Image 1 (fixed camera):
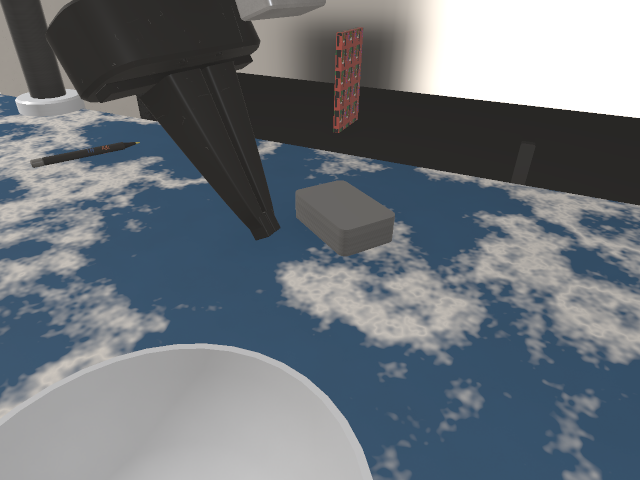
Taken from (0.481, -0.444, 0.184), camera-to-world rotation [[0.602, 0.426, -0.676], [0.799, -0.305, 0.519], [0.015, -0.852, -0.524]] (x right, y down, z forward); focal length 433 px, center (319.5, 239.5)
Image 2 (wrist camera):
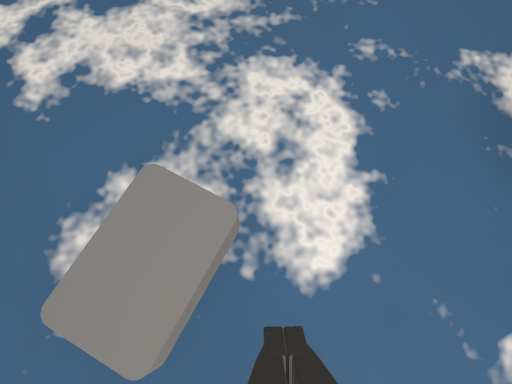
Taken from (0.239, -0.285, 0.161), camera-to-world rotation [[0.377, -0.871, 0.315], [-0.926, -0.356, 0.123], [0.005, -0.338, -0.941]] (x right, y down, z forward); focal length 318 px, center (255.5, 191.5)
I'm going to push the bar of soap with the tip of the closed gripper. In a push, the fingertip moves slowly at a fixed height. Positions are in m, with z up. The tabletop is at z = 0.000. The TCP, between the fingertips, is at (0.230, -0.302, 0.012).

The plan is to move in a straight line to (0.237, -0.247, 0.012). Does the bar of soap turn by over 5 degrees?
No

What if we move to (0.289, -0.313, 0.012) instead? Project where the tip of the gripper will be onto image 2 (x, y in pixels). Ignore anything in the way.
(348, 226)

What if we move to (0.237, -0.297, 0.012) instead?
(278, 321)

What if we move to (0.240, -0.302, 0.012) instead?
(290, 319)

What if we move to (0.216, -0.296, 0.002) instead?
(257, 368)
